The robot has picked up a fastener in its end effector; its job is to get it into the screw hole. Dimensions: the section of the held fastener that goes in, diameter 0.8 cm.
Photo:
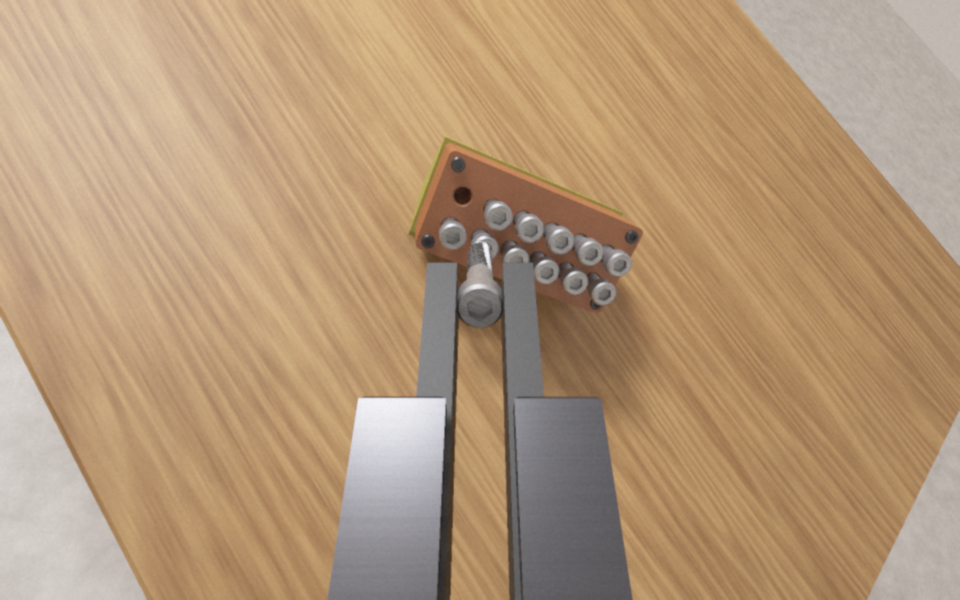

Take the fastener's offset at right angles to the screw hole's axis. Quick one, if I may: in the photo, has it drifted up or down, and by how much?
Down, 4.4 mm
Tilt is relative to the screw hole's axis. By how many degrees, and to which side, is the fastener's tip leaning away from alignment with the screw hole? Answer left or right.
7 degrees, right
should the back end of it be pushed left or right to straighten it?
right
